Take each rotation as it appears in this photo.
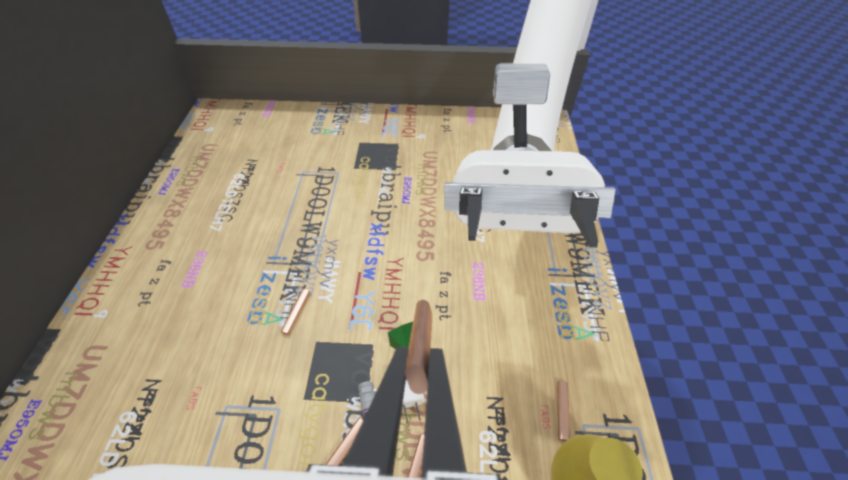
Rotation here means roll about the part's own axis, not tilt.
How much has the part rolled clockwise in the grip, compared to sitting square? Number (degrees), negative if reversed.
-16
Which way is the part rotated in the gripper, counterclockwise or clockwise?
Counterclockwise
